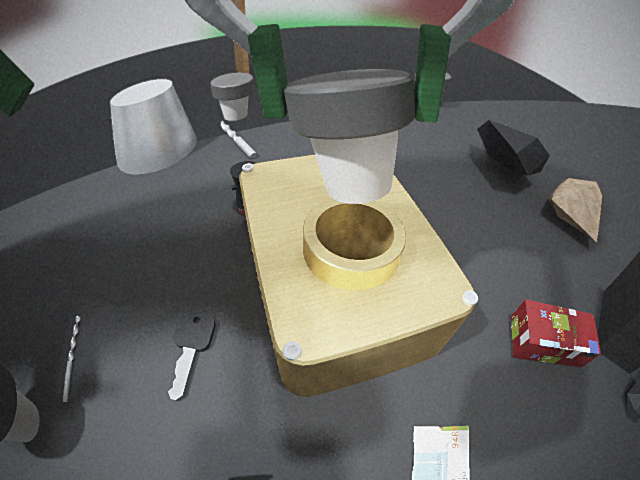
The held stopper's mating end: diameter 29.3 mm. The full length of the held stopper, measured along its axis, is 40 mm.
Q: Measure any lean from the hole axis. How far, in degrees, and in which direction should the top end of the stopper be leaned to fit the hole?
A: 12° to the right

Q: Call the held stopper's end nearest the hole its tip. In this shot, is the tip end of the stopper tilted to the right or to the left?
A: It's tilted to the right.

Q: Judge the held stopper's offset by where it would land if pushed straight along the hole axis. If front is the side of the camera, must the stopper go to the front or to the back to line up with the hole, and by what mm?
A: To the front, 7 mm.

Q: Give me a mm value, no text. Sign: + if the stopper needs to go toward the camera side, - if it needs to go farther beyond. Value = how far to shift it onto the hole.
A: 7

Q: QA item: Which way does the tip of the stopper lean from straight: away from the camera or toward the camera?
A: The tip leans 9° toward the camera.

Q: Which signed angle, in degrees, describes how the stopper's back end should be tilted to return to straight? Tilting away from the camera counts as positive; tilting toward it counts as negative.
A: -9°

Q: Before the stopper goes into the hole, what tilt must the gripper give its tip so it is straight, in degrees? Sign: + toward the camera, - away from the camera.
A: -9°
